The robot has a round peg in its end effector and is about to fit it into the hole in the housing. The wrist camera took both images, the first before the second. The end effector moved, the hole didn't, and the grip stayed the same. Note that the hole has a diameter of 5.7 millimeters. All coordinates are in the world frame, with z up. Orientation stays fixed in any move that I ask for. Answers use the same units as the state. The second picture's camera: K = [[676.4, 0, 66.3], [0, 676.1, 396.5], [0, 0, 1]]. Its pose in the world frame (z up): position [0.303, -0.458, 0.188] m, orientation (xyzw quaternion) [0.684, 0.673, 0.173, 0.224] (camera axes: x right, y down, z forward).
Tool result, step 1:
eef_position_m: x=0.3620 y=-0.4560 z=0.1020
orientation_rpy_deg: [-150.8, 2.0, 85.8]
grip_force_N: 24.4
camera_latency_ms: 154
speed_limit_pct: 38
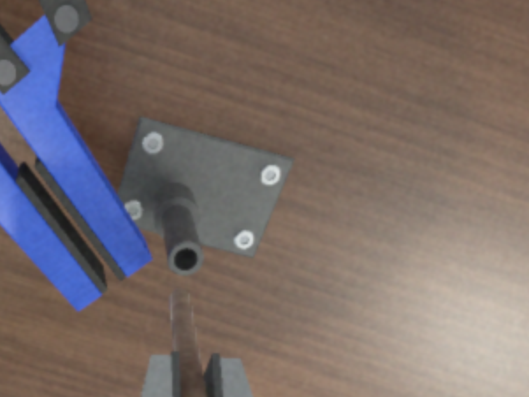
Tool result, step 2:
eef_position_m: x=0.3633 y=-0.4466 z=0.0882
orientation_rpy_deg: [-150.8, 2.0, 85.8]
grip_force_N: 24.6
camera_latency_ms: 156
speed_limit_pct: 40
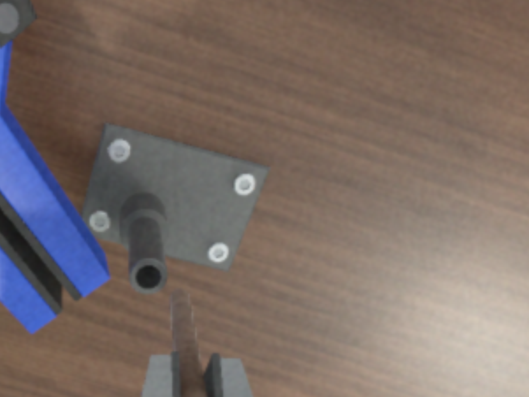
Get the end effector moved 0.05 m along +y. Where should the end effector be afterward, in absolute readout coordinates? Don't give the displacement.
x=0.3633 y=-0.3966 z=0.0882
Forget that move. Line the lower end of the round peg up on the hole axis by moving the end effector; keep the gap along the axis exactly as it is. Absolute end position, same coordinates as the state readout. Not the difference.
x=0.3600 y=-0.4534 z=0.0882
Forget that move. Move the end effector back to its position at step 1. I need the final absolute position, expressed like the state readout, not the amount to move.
x=0.3620 y=-0.4560 z=0.1020
